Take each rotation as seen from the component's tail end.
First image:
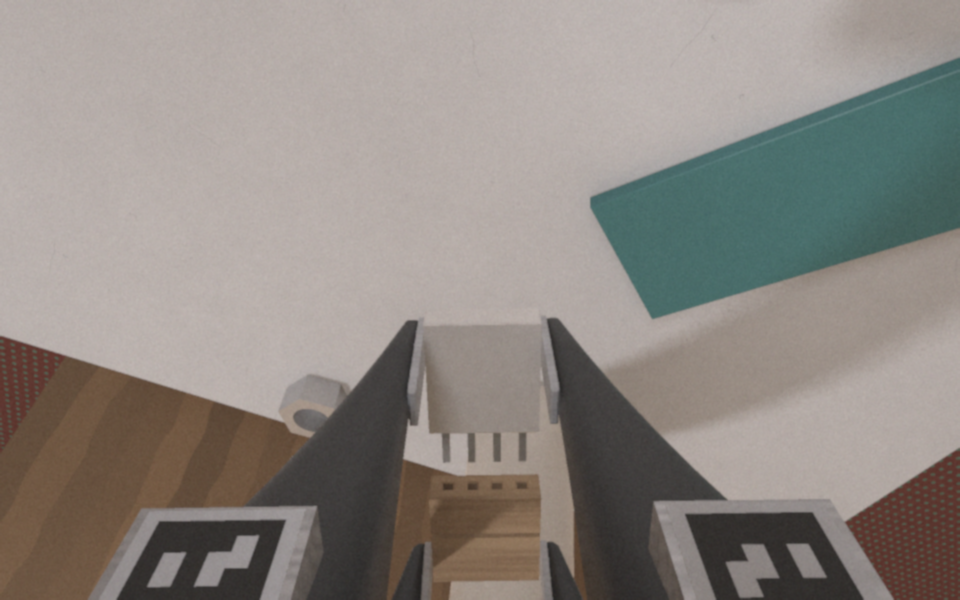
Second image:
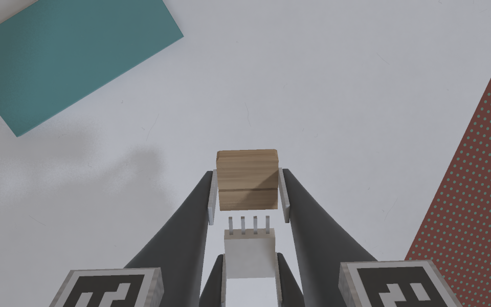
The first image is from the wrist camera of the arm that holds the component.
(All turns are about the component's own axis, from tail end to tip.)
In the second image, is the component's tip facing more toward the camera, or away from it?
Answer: toward
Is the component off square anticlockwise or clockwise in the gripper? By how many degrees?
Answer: 0 deg
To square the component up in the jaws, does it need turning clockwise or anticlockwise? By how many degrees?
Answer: 0 deg
